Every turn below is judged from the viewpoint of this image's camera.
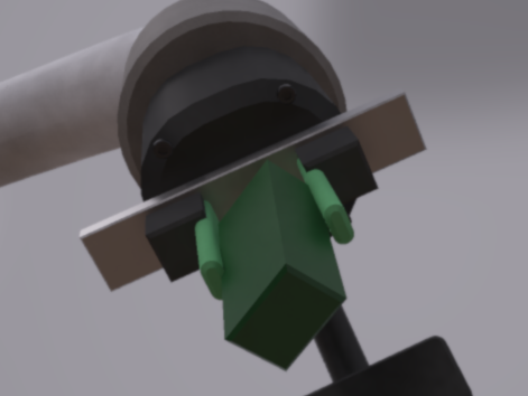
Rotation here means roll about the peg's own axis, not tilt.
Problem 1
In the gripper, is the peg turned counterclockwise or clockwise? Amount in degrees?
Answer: Counterclockwise, 32°
